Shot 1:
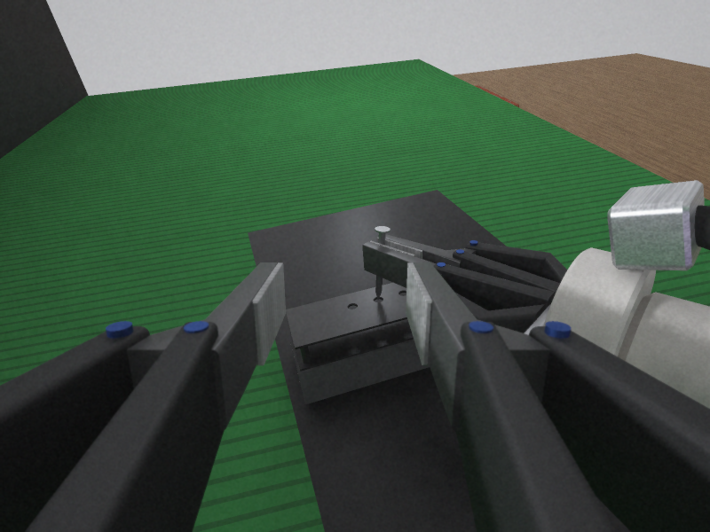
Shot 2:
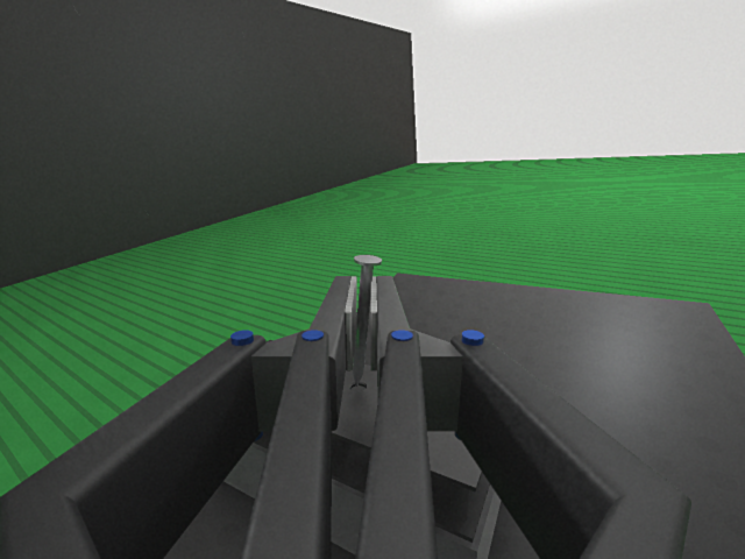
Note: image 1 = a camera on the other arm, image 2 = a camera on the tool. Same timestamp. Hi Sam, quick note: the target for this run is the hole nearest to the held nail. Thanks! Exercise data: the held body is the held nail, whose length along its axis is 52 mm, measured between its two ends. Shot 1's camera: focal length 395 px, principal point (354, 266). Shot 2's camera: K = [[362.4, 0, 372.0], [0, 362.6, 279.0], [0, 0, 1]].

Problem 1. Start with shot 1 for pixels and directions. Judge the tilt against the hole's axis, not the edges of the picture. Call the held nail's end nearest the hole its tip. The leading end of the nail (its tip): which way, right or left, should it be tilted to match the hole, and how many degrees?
Right, 7°

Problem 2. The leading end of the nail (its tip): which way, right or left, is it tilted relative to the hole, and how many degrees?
Left, 7°

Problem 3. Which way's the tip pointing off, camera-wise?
Toward the camera.
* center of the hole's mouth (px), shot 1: (378, 299)
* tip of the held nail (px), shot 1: (378, 299)
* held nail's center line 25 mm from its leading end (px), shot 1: (380, 267)
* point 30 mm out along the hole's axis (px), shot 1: (375, 261)
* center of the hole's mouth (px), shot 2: (358, 386)
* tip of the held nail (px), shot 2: (356, 386)
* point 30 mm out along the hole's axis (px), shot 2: (354, 315)
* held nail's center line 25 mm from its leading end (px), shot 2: (361, 329)
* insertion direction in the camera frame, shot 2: [0.03, 0.96, 0.29]
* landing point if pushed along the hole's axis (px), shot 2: (356, 386)
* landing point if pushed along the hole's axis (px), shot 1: (378, 300)

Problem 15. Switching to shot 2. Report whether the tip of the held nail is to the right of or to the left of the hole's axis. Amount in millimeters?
0.5 mm left
